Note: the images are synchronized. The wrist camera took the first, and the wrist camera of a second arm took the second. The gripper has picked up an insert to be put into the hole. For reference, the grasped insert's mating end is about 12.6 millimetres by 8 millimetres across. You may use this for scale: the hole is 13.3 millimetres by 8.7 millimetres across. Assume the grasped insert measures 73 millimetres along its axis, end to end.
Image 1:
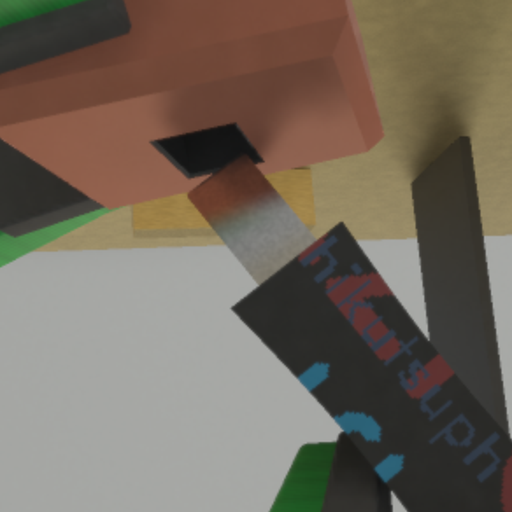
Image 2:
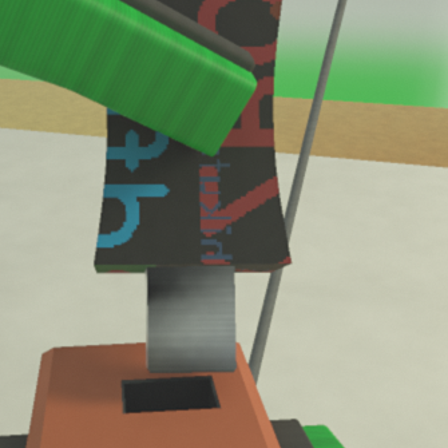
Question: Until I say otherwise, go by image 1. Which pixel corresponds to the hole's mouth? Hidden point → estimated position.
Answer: (210, 152)

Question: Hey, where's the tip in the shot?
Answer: (227, 186)

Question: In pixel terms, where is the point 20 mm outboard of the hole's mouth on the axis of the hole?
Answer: (242, 319)

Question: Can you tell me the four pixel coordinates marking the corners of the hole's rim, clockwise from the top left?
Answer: (153, 141), (233, 124), (261, 161), (190, 177)

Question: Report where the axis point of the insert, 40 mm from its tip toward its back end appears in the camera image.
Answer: (443, 450)

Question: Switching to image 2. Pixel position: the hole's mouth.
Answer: (169, 393)

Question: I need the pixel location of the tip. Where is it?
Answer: (189, 371)

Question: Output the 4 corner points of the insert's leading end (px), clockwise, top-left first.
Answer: (148, 370), (226, 369), (234, 372), (150, 373)

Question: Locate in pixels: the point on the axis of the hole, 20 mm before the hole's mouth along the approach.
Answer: (166, 268)

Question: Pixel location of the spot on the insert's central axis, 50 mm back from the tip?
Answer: (185, 40)

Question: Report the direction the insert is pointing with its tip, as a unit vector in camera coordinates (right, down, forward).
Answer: [0.01, 1.00, -0.06]

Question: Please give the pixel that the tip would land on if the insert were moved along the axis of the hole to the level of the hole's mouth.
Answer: (189, 390)

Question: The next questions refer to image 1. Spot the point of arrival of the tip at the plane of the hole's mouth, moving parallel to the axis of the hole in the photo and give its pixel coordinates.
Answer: (222, 159)

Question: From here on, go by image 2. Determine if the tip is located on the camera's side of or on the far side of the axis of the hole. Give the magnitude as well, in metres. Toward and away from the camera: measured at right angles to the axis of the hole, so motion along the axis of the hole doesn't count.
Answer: far side, 0.0008 m

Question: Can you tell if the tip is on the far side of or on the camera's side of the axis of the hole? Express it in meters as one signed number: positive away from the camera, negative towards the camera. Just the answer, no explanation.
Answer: 0.0008

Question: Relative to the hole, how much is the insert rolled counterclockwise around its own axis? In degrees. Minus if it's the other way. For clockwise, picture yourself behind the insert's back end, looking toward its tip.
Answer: -1

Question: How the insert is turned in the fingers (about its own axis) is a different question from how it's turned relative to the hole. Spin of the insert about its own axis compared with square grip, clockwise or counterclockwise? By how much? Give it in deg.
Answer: clockwise, 1 degree

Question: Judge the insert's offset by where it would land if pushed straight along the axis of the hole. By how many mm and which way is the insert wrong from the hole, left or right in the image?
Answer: 3.1 mm right

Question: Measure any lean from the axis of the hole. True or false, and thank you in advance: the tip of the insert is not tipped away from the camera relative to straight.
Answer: True

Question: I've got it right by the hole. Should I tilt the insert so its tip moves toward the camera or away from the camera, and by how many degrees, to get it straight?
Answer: Tip away from the camera, 27°

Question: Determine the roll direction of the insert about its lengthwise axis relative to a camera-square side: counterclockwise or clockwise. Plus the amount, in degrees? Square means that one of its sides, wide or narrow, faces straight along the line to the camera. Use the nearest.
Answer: counterclockwise, 5 degrees

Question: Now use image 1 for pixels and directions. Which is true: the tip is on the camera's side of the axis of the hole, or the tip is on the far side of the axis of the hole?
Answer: far side

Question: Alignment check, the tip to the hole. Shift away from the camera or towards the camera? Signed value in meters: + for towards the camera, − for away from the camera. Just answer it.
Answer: 0.0030
